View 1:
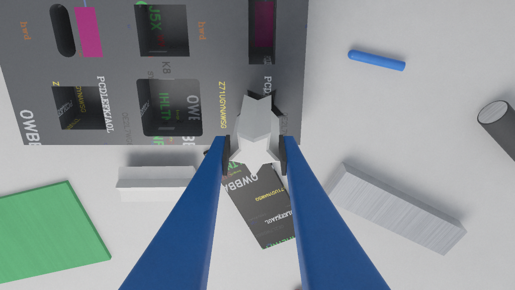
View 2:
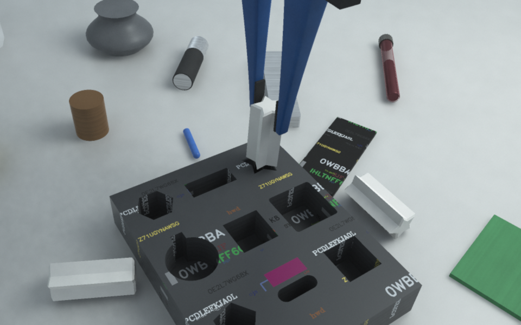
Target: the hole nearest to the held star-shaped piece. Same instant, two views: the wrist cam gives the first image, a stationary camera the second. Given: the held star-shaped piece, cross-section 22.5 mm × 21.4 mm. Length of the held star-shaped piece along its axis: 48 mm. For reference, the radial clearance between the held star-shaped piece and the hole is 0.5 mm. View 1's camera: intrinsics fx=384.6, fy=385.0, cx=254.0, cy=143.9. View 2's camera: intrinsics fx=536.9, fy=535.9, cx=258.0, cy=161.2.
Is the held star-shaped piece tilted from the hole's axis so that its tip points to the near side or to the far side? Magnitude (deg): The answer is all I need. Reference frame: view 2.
2° to the far side
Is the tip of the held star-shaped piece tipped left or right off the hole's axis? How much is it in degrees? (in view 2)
1° left
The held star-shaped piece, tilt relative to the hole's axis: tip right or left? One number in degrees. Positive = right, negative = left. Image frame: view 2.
-1
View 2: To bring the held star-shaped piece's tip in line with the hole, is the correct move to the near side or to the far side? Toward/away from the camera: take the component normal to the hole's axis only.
far side
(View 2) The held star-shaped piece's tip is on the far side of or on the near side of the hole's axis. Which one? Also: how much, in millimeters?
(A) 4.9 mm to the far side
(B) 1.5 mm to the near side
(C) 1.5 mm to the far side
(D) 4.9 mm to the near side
B
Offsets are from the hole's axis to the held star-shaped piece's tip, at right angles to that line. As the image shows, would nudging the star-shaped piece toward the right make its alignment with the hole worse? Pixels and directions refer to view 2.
Yes
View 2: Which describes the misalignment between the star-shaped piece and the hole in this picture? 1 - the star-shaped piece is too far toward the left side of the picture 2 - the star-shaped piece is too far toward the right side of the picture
2
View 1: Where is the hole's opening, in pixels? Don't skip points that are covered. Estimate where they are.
[261, 108]
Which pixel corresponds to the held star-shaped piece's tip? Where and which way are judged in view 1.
[257, 111]
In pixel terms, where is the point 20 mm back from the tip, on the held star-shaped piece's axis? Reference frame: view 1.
[256, 126]
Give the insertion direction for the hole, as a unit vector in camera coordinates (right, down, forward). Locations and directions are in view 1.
[0.00, -0.45, 0.89]
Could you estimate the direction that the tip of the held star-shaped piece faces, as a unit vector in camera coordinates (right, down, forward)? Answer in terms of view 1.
[0.04, -0.45, 0.89]
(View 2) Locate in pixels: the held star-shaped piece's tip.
[263, 159]
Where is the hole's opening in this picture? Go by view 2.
[260, 161]
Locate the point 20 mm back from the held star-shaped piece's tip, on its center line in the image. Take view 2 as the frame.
[265, 138]
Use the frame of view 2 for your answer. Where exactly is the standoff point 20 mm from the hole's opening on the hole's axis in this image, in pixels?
[262, 139]
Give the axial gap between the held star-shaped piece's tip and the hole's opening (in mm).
3.4
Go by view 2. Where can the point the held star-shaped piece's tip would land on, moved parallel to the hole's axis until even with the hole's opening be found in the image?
[262, 163]
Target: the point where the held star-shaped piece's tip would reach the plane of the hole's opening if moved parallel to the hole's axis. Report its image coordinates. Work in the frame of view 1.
[257, 108]
